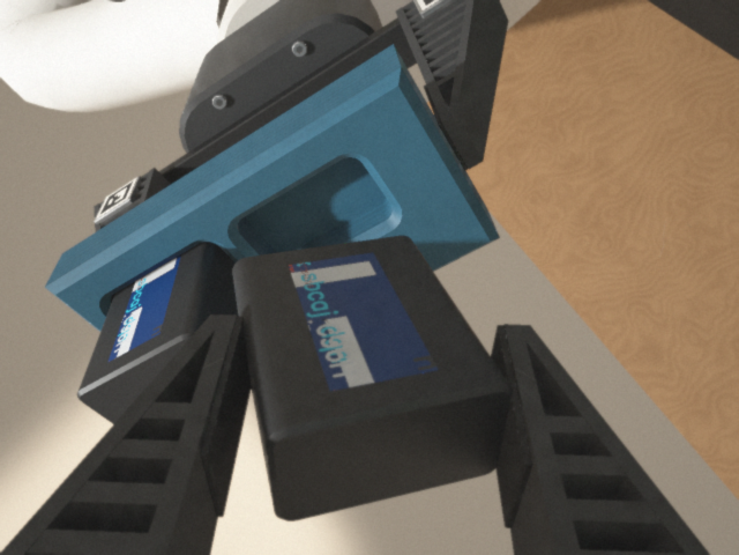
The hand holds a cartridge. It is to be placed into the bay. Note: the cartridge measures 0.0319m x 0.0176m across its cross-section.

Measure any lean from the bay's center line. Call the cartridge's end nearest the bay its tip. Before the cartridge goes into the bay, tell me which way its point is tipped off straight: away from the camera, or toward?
Away

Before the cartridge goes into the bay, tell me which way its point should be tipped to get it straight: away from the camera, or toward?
Toward

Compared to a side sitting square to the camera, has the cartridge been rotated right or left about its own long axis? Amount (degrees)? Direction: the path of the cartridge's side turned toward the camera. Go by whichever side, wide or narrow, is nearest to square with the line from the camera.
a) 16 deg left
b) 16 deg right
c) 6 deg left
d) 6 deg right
b

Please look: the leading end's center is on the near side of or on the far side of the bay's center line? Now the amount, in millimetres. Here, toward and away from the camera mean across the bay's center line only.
8.1 mm to the near side

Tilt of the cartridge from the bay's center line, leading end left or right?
Left

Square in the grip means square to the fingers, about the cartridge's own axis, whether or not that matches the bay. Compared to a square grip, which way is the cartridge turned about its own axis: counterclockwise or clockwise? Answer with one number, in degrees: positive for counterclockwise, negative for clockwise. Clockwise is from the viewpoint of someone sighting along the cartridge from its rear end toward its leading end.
1

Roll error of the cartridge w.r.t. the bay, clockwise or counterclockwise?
Clockwise

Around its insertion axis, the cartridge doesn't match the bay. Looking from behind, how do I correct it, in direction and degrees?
Counter-clockwise by 32°
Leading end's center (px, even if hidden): [326, 285]
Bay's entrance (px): [314, 224]
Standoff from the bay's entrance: 32.4 mm
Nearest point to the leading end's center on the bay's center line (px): [316, 320]
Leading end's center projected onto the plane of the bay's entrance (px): [322, 192]
